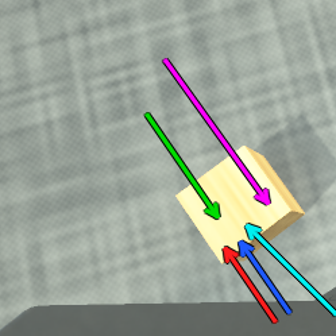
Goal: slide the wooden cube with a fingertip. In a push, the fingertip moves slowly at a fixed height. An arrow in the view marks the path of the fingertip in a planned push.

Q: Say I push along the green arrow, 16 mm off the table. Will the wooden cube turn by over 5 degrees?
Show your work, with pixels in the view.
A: The push goes from (147, 114) to (217, 216).
In the view, it goes mostly down.
The center of mass is at (244, 205). Projected to the push's height, it's at (240, 204).
The push's line passes left of the center of mass.
Pushing down, left of the center of mass, turns it counterclockwise.
Answer: Yes.
